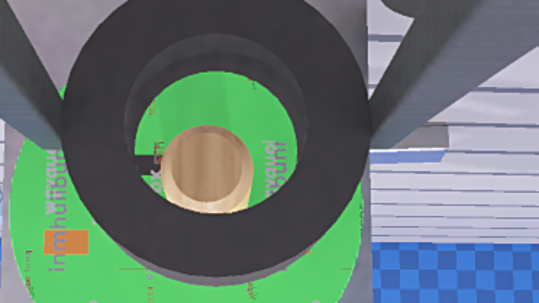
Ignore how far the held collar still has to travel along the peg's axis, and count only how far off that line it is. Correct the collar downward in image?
No

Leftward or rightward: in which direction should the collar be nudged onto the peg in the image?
Leftward

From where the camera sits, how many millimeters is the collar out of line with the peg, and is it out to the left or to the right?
1.6 mm, to the right

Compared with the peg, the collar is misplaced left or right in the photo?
Right
